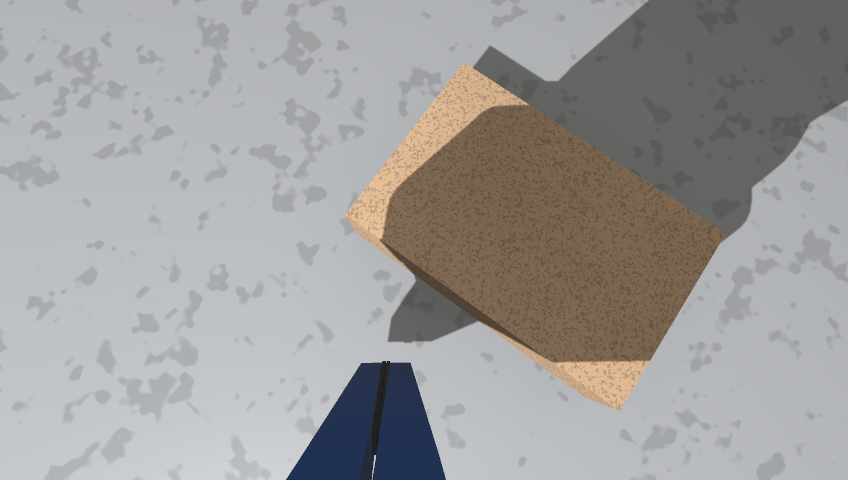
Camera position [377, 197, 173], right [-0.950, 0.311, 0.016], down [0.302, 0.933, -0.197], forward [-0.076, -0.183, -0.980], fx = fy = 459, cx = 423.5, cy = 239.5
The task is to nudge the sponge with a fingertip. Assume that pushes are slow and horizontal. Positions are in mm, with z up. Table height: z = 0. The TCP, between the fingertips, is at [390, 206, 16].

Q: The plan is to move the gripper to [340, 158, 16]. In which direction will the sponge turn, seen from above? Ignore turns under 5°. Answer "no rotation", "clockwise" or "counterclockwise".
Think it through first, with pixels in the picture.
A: The push goes from [386, 370] to [480, 191].
In the picture, it goes mostly up.
The center of mass is at [525, 233].
The push's line passes left of the center of mass.
Pushing up, left of the center of mass, turns it clockwise.
Answer: clockwise
